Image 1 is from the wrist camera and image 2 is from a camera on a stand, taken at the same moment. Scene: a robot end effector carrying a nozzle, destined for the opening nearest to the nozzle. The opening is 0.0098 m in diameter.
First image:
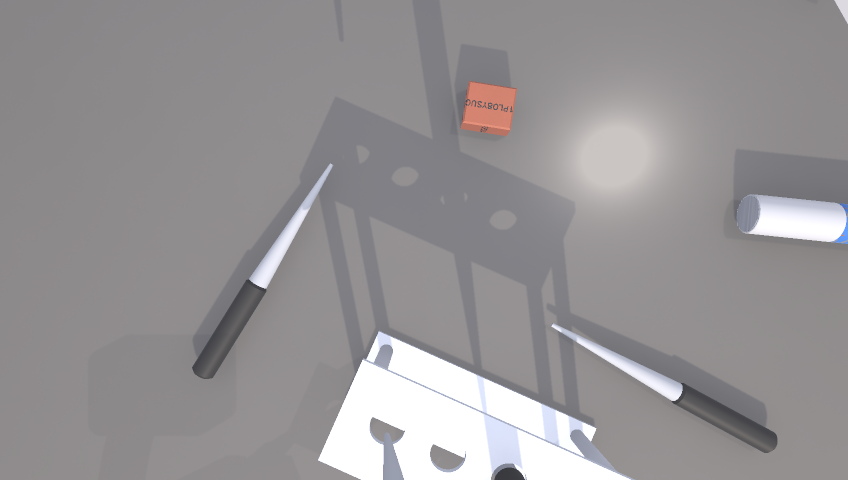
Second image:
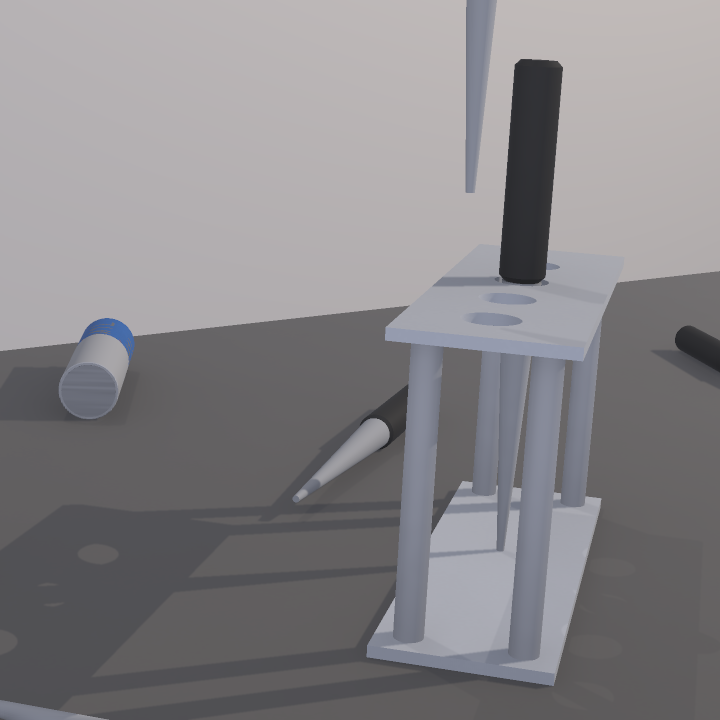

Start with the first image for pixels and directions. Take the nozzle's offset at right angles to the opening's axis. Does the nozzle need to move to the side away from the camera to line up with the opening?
Yes
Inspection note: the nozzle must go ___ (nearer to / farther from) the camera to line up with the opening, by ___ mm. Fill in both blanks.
Farther from, 5 mm
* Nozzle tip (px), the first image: [386, 435]
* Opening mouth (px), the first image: [387, 427]
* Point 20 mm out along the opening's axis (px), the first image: [381, 455]
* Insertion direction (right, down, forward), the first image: [0.00, 0.02, 1.00]
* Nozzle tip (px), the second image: [470, 192]
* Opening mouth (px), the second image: [491, 319]
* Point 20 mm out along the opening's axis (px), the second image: [500, 191]
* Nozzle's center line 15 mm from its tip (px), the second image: [476, 94]
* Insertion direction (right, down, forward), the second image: [-0.05, 0.97, 0.23]
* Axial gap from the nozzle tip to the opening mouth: 19 mm
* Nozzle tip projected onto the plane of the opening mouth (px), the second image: [461, 317]
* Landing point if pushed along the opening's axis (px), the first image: [392, 410]
